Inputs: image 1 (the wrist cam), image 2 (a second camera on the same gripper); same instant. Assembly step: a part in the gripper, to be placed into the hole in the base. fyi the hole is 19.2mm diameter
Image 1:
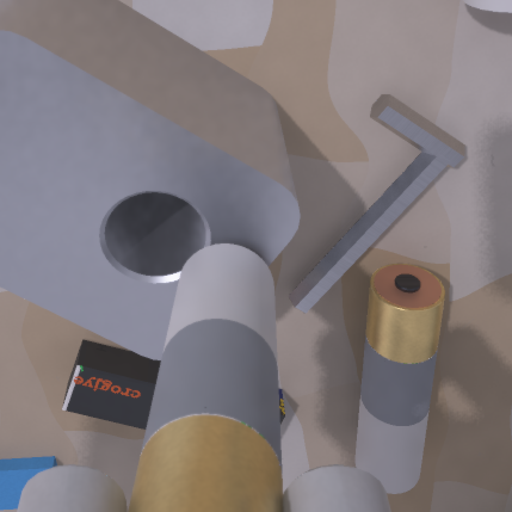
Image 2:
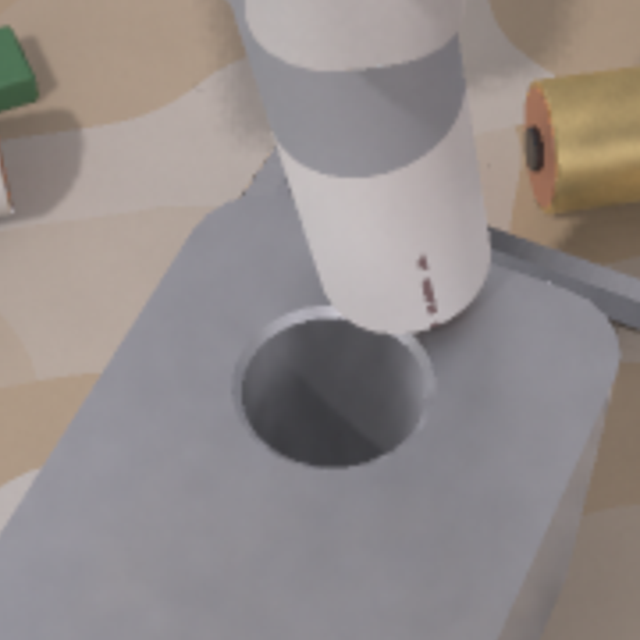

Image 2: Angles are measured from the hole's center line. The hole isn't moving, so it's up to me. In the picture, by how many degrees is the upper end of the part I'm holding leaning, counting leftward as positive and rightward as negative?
9.8°
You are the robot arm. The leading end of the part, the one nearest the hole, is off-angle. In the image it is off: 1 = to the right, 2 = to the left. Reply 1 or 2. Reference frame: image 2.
1
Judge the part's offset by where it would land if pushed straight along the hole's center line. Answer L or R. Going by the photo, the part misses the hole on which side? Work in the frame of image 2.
R
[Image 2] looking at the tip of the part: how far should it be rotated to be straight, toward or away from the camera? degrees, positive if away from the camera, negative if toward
-6.4°
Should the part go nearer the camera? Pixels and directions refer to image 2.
Yes
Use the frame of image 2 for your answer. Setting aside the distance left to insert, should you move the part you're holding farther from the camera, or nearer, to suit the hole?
Nearer
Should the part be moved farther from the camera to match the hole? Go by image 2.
No
